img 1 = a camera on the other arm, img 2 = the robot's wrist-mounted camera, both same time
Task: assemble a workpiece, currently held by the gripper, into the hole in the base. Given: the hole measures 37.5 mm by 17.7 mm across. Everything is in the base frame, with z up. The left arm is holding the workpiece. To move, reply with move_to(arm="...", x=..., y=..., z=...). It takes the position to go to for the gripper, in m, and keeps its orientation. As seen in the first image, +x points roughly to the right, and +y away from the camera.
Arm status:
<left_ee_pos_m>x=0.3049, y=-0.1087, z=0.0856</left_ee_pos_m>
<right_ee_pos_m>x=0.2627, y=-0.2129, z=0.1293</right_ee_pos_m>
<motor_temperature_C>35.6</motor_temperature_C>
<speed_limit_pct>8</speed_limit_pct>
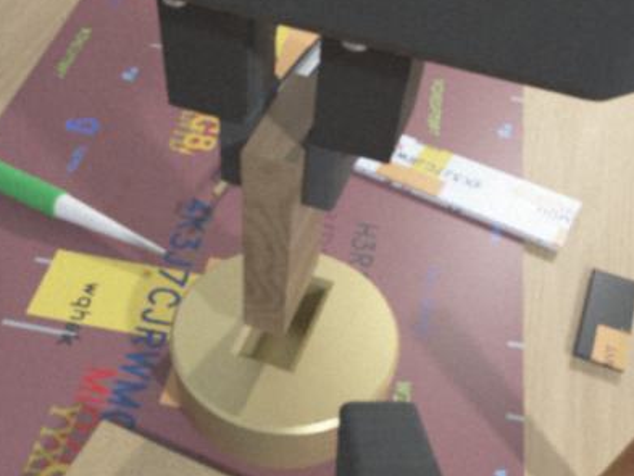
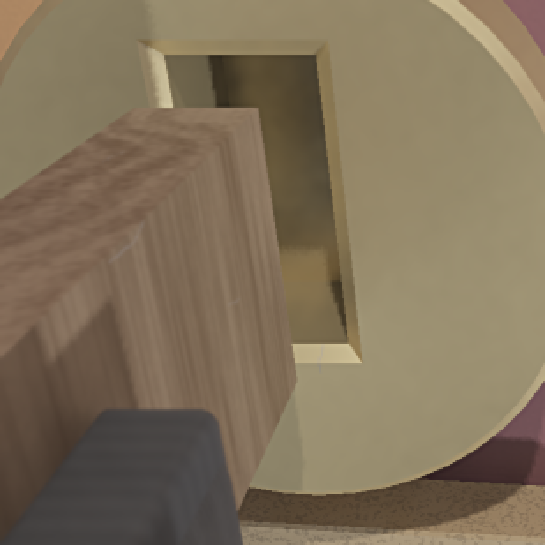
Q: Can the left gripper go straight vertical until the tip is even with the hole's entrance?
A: move_to(arm="left", x=0.3049, y=-0.1087, z=0.0739)
